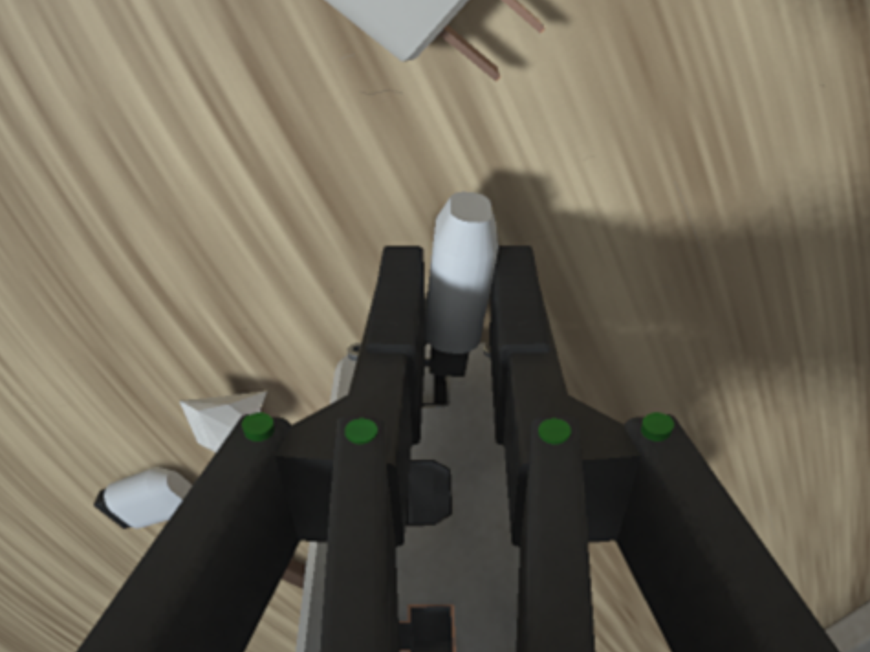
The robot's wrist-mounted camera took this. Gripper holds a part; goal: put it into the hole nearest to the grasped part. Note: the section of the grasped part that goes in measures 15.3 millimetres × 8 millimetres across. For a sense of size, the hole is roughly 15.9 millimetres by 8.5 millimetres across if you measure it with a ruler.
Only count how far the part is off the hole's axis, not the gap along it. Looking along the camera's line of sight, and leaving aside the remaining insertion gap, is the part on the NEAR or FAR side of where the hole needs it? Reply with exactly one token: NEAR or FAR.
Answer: FAR
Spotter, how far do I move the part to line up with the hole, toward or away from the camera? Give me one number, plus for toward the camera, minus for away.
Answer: +1.2 mm
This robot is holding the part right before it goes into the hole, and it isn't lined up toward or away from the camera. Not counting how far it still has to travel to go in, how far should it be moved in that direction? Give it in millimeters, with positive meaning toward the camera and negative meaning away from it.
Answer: +1.2 mm
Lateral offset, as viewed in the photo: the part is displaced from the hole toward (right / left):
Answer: Right
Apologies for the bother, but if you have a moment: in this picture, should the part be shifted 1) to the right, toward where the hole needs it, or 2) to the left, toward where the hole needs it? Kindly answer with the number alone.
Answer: 2
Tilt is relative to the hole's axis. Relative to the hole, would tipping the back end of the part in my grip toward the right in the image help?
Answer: No
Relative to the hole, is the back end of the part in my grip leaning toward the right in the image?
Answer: Yes
